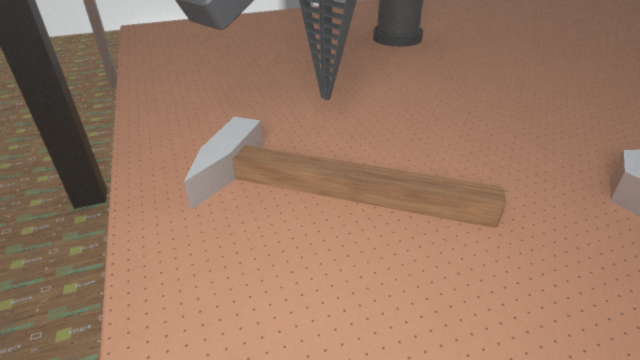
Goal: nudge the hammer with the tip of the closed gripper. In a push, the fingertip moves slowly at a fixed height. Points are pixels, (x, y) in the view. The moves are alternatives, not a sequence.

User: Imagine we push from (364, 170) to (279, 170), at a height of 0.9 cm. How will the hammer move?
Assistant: It slides, and turns clockwise by about 15° (seen from above).

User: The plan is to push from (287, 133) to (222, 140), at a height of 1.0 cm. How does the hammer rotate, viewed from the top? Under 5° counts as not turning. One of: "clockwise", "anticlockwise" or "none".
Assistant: anticlockwise

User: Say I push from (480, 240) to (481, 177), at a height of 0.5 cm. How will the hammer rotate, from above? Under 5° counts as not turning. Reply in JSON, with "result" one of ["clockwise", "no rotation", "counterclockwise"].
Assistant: {"result": "counterclockwise"}

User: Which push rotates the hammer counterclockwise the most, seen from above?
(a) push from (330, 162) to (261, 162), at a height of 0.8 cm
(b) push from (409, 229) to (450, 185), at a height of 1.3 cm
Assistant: (b)

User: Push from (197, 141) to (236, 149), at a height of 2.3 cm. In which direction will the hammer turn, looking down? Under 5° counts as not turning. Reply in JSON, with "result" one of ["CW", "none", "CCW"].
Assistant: {"result": "none"}

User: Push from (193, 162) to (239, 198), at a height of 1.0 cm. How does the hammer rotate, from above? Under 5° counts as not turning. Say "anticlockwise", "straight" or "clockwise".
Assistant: anticlockwise

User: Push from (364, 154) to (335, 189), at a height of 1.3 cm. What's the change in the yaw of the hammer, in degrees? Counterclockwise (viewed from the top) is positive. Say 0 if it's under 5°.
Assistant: -17

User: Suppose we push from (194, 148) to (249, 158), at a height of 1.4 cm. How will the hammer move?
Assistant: It slides along with almost no turn.
